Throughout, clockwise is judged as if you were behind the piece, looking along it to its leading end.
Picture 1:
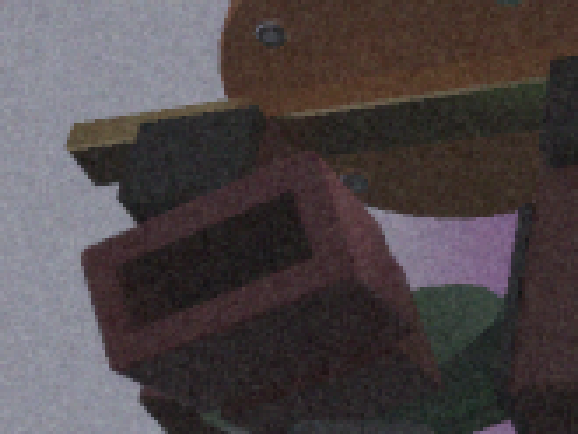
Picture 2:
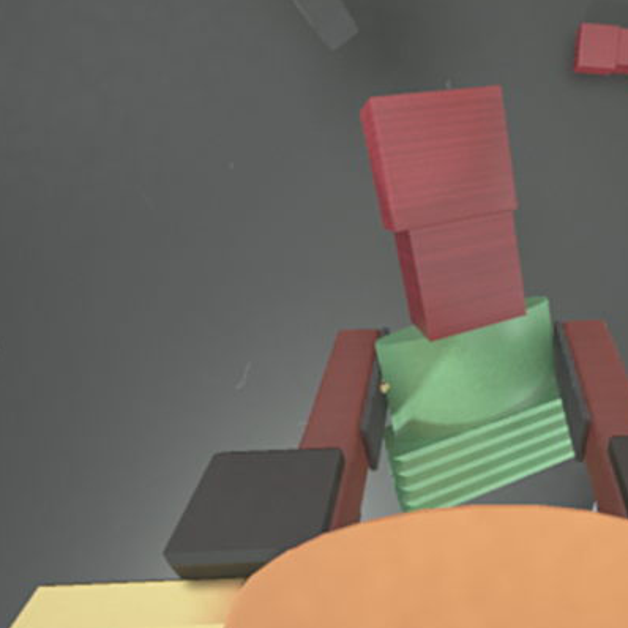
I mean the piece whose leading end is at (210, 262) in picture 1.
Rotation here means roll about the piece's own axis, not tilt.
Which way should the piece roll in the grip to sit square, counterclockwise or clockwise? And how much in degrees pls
Counterclockwise, 20°
